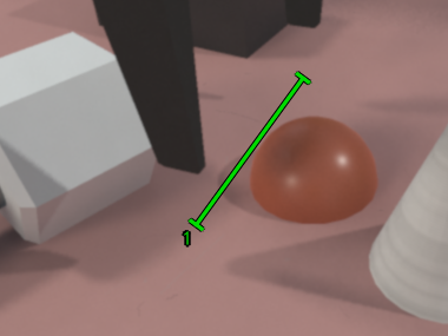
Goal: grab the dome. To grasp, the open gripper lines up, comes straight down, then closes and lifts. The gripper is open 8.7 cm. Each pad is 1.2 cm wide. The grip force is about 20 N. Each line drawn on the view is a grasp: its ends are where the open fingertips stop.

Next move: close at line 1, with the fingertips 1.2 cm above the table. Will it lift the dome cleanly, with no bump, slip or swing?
No.
